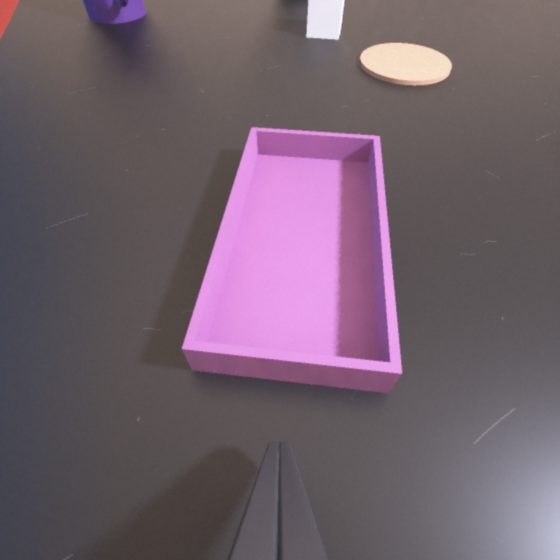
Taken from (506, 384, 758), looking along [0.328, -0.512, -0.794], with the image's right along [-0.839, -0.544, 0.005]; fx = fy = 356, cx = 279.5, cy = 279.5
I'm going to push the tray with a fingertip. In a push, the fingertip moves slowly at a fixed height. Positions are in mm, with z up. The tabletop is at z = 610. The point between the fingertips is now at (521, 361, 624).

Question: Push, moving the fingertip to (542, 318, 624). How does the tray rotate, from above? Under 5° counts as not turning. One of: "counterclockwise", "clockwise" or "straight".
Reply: straight
